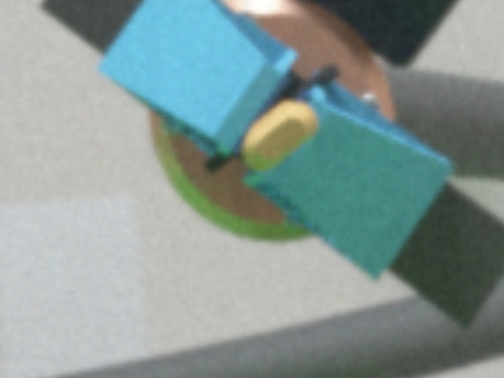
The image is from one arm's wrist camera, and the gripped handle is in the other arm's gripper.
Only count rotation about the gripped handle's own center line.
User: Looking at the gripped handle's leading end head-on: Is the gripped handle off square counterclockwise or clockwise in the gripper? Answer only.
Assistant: Clockwise
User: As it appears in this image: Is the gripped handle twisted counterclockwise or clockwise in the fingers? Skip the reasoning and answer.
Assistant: Clockwise
